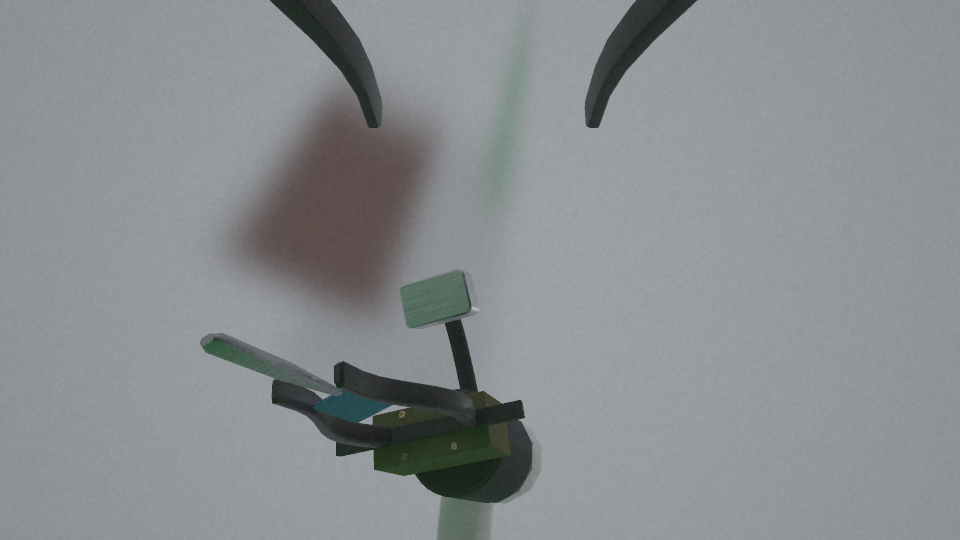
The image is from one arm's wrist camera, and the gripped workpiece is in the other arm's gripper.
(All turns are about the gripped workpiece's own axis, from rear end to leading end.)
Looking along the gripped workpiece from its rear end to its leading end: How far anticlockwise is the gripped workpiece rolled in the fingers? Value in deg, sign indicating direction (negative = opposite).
-14
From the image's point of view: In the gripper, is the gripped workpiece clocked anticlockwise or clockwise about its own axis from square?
Anticlockwise
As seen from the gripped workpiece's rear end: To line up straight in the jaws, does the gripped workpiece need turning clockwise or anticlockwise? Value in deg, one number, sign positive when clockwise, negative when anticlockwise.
-14
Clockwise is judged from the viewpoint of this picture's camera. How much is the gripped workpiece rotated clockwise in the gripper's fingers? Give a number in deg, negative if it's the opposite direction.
-14
